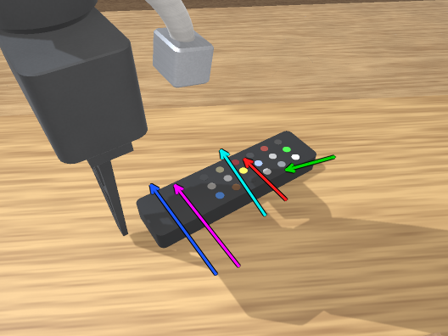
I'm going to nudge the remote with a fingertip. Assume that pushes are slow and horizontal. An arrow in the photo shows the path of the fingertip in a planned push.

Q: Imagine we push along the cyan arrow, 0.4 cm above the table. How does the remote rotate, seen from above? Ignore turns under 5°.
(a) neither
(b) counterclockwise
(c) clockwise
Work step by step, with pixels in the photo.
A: The push goes from (264, 214) to (221, 150).
In the photo, it goes mostly up.
The center of mass is at (231, 183).
The push's line passes right of the center of mass.
Pushing up, right of the center of mass, turns it counterclockwise.
Answer: b
